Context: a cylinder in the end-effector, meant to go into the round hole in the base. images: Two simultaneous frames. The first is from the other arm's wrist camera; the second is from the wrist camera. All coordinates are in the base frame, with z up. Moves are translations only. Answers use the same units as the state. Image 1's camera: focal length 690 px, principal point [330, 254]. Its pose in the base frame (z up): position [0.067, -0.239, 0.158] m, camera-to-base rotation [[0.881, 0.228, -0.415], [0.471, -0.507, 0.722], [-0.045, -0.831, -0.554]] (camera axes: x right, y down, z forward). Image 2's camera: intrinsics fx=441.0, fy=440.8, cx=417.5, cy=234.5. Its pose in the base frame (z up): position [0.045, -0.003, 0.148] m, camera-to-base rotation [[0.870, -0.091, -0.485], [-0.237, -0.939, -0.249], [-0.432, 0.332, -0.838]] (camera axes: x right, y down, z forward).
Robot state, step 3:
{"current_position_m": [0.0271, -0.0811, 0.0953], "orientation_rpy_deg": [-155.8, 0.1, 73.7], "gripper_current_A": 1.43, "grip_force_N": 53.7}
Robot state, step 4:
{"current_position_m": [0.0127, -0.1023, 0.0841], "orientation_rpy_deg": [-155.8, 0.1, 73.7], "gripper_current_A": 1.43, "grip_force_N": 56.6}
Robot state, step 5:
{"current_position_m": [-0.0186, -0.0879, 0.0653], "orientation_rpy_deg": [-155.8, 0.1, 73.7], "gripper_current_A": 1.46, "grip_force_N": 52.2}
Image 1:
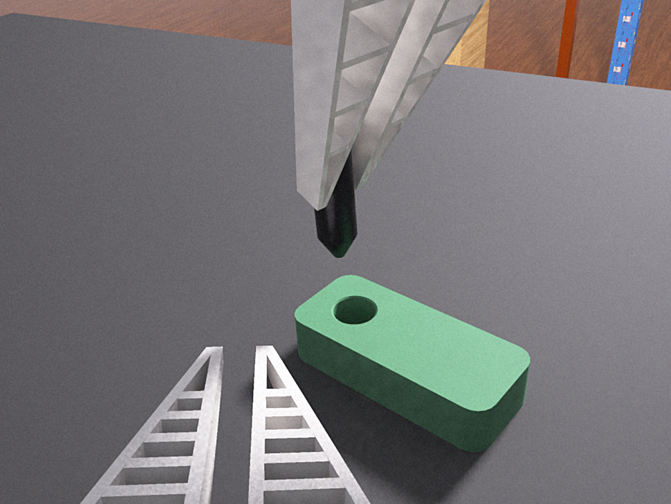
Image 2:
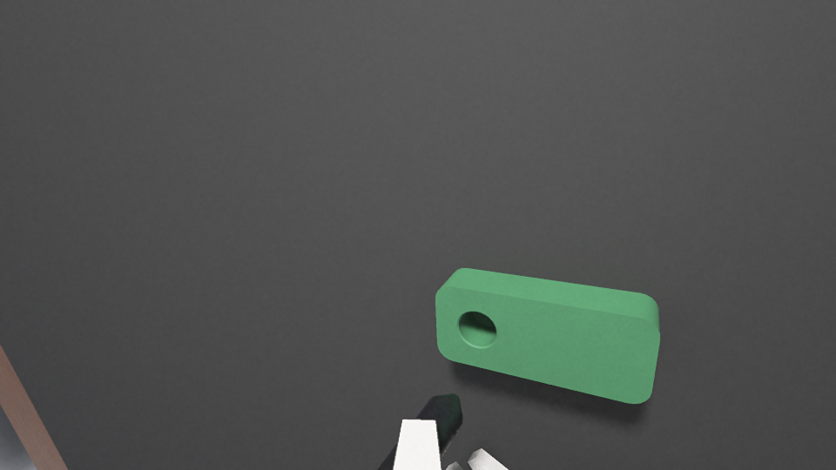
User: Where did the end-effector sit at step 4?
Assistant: [0.0127, -0.1023, 0.0841]
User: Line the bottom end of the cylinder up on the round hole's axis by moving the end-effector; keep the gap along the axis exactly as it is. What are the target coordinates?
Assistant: [-0.0186, -0.0794, 0.0653]
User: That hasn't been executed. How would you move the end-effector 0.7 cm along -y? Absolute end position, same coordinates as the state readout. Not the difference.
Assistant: [-0.0186, -0.0949, 0.0653]
